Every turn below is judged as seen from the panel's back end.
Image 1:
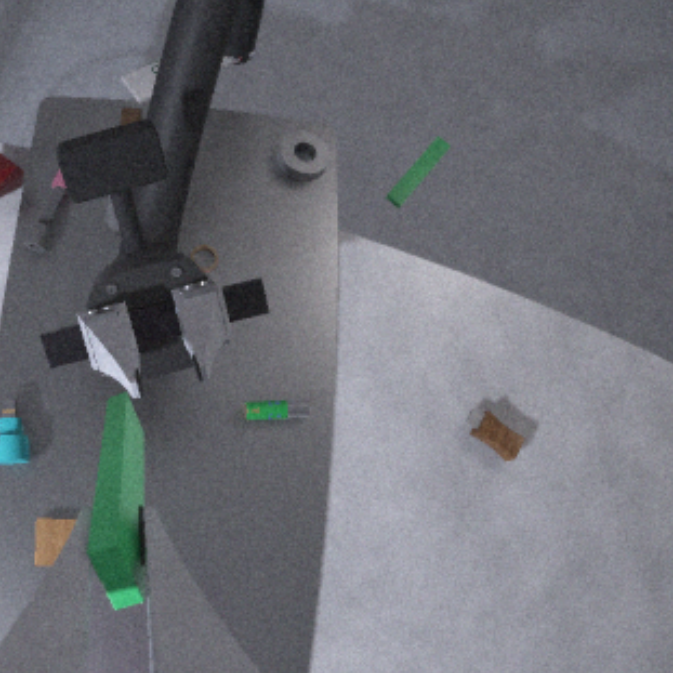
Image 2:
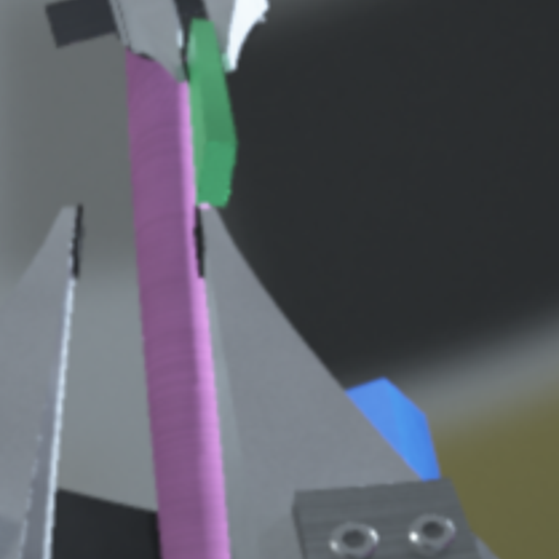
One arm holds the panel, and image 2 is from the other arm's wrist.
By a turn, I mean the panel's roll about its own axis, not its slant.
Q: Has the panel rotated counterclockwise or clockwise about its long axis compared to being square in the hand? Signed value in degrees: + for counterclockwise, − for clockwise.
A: 21.5
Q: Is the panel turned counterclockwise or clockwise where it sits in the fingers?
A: Counterclockwise
